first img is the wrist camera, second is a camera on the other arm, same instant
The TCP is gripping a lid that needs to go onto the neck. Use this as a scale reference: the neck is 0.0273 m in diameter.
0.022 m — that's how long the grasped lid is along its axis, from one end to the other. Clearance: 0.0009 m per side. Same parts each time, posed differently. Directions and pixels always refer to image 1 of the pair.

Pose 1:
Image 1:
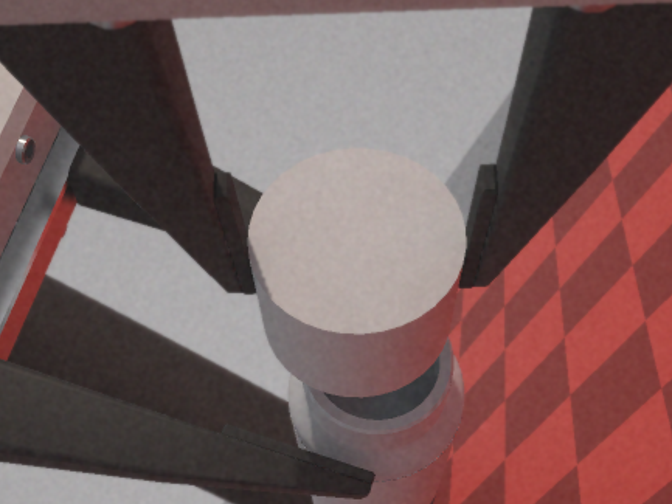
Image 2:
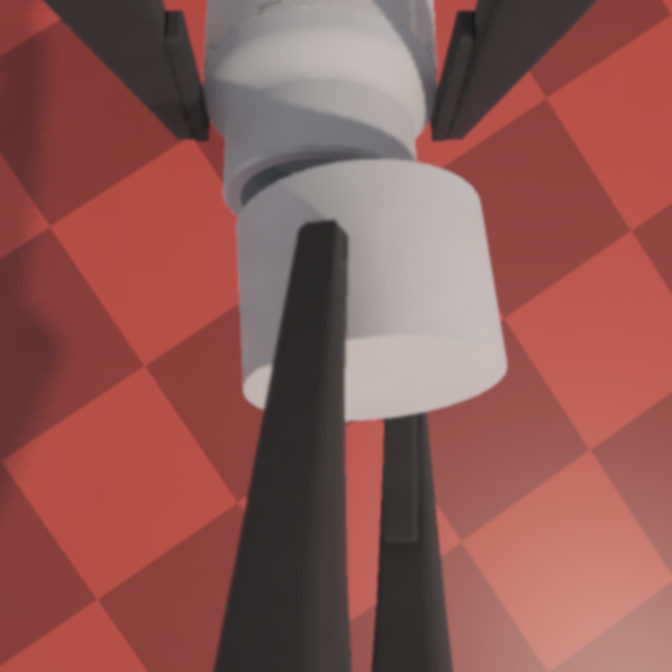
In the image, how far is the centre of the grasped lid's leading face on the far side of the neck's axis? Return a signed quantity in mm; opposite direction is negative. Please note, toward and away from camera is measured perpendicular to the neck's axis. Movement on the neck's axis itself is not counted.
6.3
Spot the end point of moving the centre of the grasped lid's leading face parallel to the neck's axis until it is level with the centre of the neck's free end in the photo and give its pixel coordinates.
(357, 327)
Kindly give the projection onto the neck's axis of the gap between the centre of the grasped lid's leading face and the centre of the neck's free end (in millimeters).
6.2

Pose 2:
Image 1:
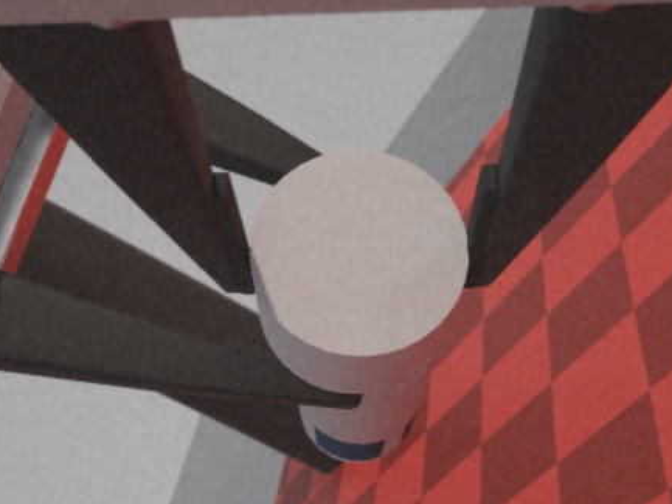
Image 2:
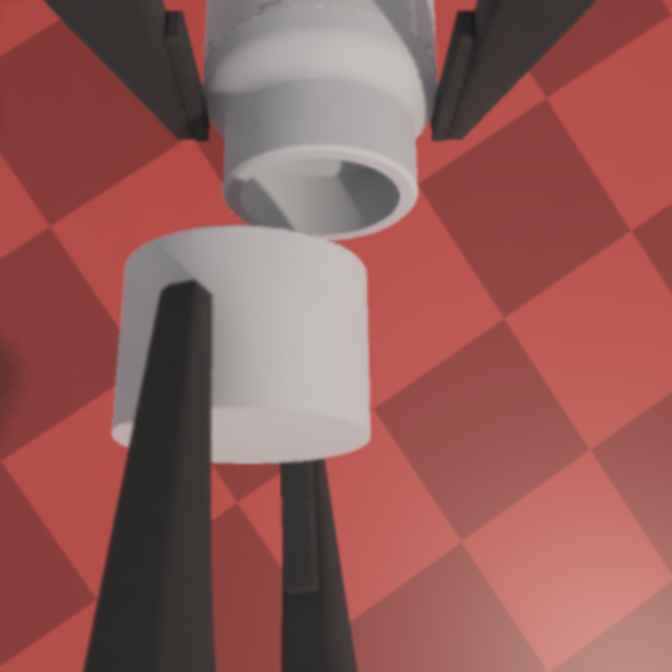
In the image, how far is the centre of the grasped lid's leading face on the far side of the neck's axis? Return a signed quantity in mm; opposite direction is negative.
-9.6
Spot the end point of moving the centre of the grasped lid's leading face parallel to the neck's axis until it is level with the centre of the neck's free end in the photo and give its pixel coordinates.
(351, 325)
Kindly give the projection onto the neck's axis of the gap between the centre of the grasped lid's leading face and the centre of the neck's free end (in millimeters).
11.7

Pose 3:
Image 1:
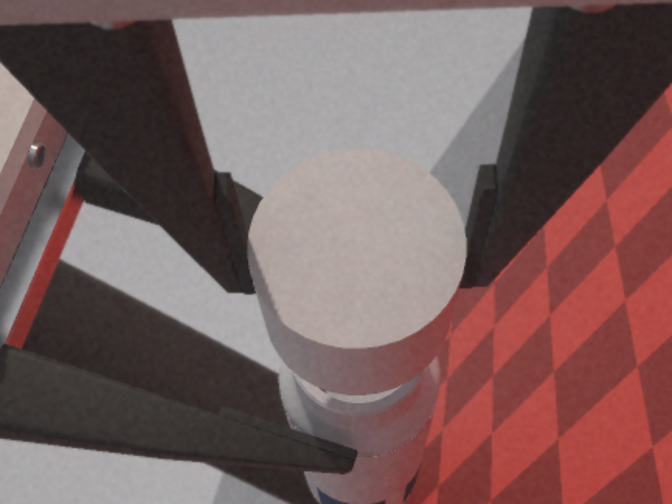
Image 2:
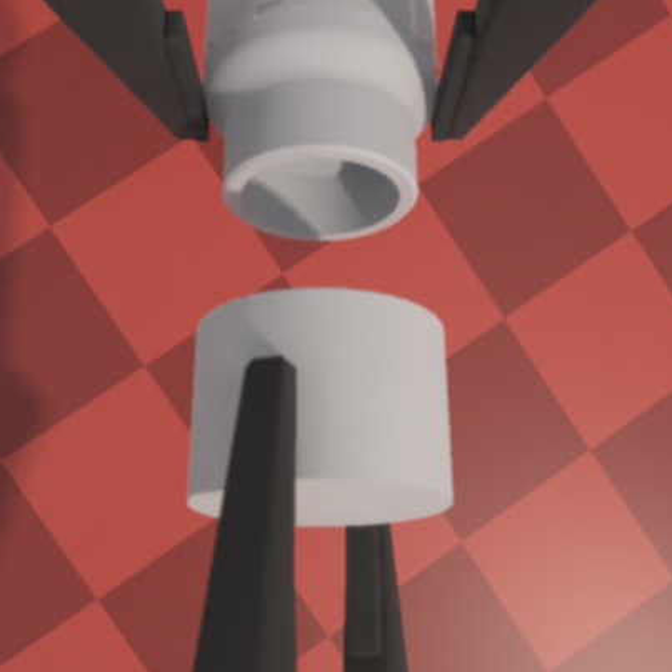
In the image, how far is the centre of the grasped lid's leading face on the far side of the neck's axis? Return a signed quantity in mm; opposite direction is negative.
0.0
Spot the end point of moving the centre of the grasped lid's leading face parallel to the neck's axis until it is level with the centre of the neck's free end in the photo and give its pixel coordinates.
(358, 348)
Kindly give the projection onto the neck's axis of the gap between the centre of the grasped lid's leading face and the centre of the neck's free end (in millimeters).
20.1

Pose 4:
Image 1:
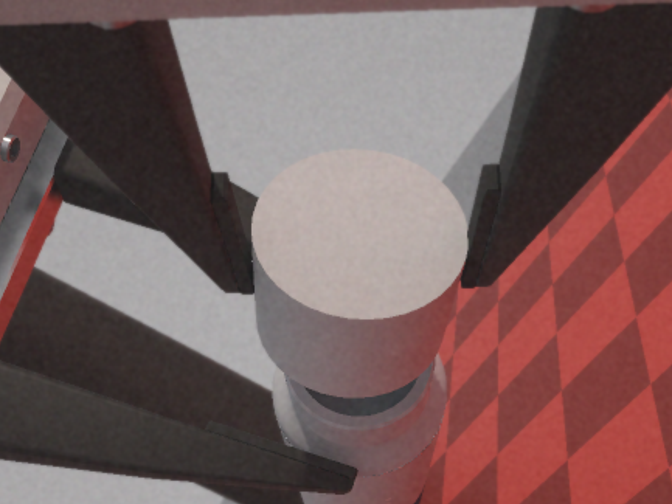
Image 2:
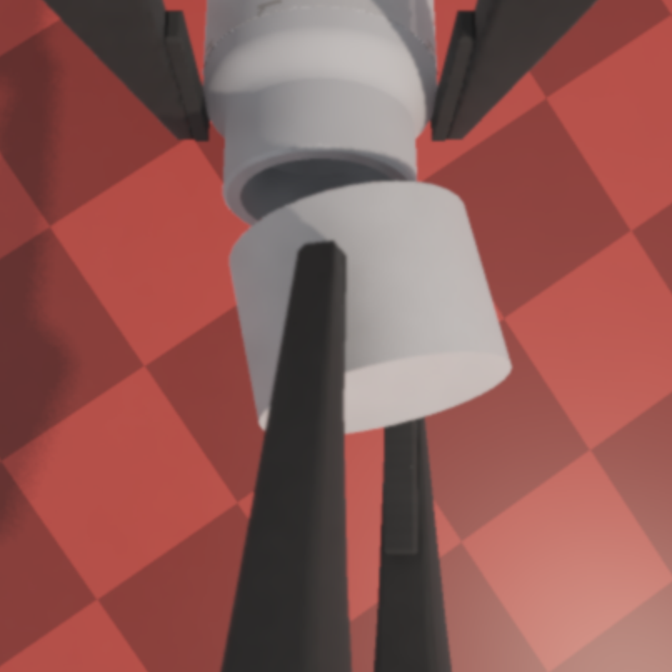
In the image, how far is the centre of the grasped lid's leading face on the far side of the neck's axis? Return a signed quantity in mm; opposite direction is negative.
4.3
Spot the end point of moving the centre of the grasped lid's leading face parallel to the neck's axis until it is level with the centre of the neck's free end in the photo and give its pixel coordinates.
(351, 334)
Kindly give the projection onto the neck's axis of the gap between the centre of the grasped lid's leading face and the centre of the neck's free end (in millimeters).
7.6
